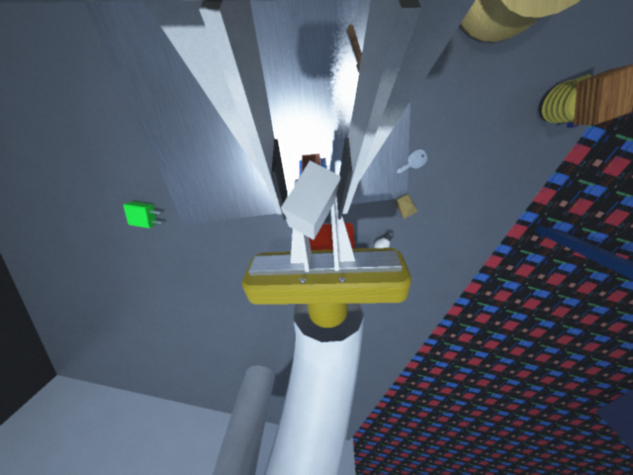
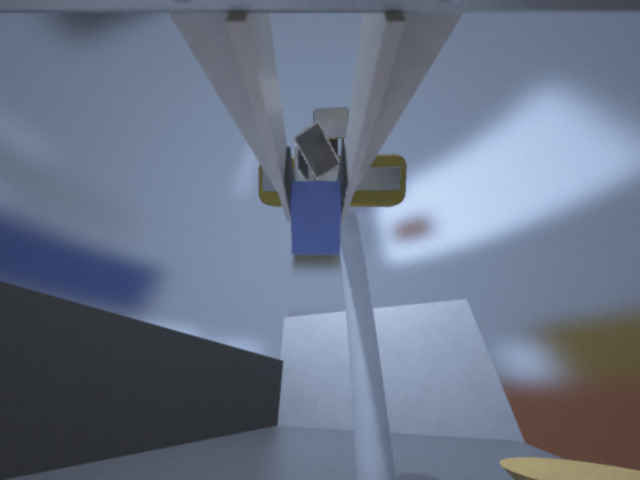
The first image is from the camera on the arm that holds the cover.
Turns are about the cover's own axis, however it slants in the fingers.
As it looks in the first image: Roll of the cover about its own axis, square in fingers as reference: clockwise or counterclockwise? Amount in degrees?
Clockwise, 29 degrees

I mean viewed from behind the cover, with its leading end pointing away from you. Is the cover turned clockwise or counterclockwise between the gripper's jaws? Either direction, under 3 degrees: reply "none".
Clockwise

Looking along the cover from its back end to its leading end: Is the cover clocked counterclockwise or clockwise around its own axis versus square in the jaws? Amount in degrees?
Clockwise, 29 degrees

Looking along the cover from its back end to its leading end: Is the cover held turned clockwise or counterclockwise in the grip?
Clockwise
